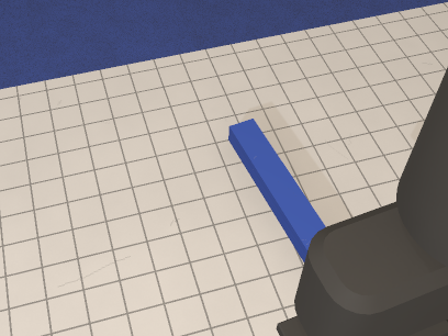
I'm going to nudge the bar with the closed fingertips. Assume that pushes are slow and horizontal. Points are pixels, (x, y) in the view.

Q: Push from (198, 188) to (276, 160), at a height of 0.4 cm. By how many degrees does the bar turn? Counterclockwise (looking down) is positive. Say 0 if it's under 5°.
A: -25
